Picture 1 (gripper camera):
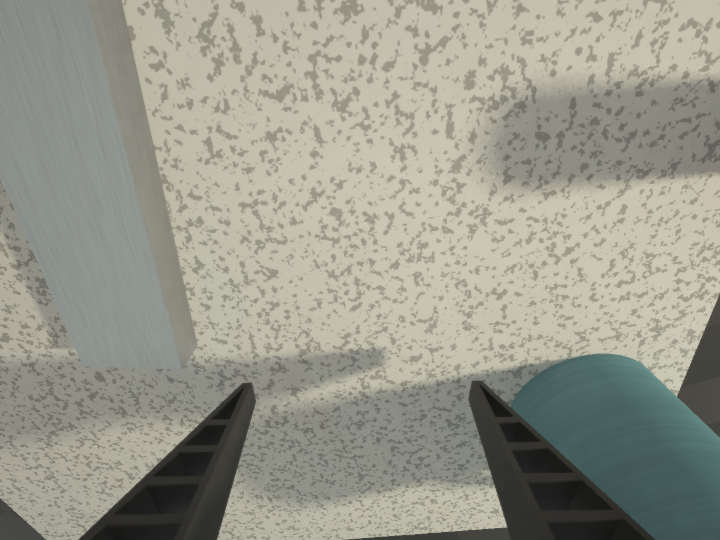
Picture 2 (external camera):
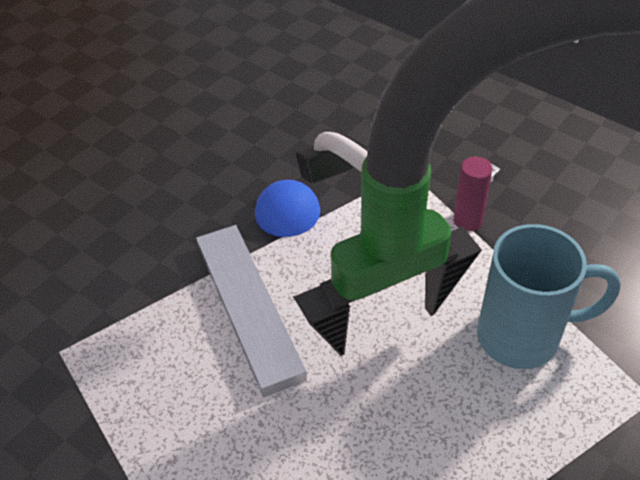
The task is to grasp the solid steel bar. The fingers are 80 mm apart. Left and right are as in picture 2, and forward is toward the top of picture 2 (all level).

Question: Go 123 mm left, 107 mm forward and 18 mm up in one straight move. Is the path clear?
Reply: Yes.
